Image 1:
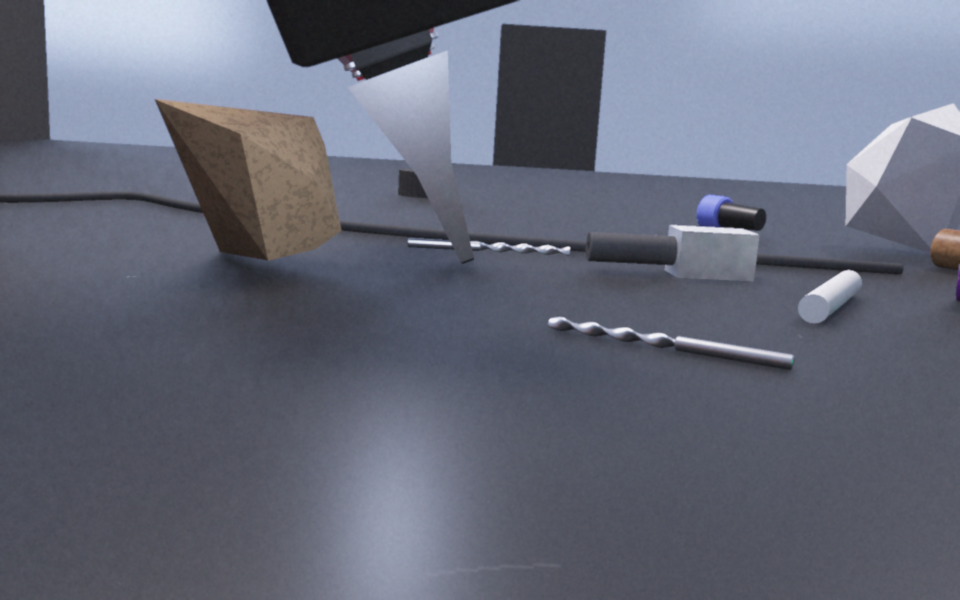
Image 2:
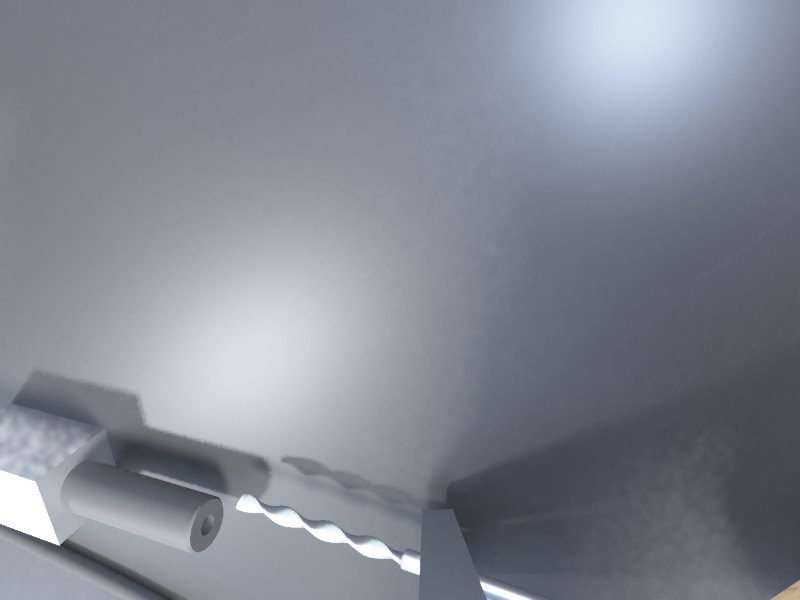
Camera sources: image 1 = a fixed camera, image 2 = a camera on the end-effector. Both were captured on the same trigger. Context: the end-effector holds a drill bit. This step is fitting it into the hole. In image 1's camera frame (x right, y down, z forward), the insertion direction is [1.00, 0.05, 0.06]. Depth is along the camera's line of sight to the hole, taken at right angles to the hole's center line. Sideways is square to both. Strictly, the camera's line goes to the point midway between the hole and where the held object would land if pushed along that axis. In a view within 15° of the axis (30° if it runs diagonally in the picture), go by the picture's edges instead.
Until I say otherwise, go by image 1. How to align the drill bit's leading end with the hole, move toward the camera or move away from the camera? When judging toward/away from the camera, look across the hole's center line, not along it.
Away

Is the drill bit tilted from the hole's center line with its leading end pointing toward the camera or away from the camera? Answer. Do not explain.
Toward
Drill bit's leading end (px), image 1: [569, 251]
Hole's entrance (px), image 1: [588, 246]
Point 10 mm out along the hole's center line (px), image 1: [559, 245]
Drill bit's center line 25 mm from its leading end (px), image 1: [493, 247]
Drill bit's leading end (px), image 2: [241, 500]
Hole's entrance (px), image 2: [207, 525]
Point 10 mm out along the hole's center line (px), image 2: [255, 540]
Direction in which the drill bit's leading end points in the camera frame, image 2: [-0.94, -0.21, 0.28]
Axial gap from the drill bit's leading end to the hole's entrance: 8 mm
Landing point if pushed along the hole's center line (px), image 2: [204, 489]
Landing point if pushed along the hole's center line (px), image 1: [592, 252]

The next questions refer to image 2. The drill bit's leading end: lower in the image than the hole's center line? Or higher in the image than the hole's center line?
Higher

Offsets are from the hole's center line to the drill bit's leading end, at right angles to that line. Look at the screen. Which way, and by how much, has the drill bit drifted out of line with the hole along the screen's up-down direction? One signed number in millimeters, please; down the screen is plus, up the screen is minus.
-5 mm

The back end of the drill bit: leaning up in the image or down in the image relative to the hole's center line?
Down

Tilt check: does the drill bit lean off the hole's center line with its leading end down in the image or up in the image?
Up
